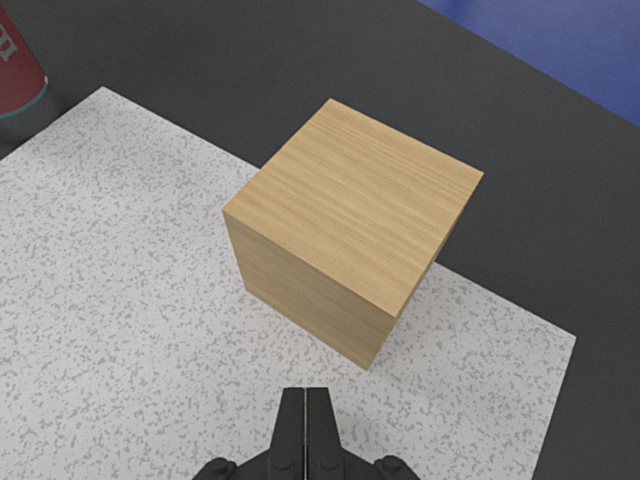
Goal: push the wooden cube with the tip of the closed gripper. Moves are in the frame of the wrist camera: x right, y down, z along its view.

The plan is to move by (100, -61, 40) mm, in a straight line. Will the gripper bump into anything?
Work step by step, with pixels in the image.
Path of the gripper's tip: (305, 412) to (534, 237)
Height above the table: 9 mm to 9 mm
After 18 mm, a finger hits the wooden cube at (367, 357).
Answer: Yes.
